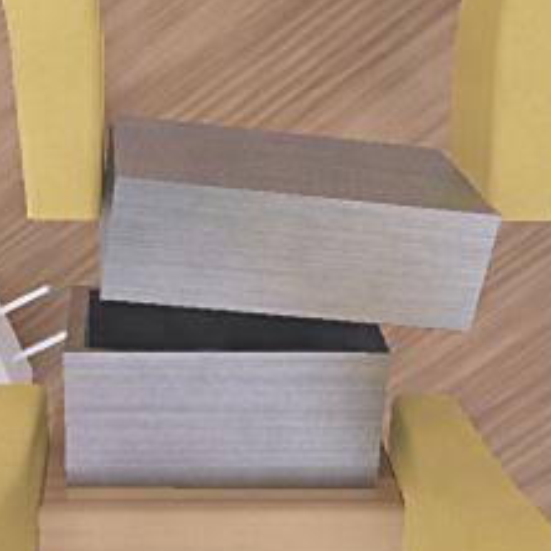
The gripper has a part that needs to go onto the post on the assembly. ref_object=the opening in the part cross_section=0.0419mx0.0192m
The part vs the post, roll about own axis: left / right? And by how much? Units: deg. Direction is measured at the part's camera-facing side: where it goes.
right, 2°
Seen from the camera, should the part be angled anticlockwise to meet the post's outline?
No
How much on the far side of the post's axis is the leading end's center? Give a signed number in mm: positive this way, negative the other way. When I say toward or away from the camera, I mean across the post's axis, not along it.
2.7
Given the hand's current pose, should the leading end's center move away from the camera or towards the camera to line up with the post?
towards
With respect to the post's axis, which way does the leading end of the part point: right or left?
left
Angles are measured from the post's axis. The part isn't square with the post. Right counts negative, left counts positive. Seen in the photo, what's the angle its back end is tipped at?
-7°
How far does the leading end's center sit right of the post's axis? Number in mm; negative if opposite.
6.3
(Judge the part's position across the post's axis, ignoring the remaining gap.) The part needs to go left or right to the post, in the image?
Left
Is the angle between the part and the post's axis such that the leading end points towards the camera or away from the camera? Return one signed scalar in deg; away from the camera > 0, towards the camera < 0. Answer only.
-1
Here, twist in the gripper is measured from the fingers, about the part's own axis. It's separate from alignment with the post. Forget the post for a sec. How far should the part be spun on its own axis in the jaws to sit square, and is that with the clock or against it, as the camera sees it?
2 degrees with the clock
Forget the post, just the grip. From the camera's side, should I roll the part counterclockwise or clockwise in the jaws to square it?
clockwise
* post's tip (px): (221, 316)
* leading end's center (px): (271, 273)
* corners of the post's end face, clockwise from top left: (71, 284), (360, 285), (390, 353), (63, 352)
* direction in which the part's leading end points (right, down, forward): [-0.13, 0.92, 0.37]
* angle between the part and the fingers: 15°
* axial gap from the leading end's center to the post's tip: 5.4 mm
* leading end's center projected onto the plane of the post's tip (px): (269, 310)
